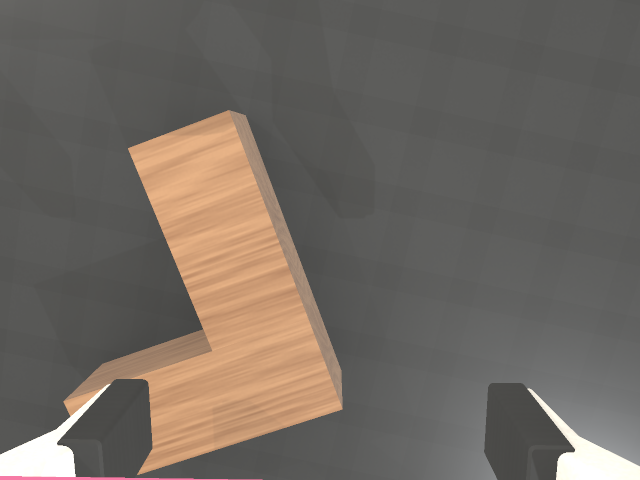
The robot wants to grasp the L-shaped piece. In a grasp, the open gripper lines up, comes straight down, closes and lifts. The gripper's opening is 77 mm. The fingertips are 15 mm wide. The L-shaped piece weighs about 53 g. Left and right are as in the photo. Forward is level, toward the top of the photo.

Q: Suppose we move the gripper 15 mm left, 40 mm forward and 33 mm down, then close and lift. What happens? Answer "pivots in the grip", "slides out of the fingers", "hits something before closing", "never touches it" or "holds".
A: holds
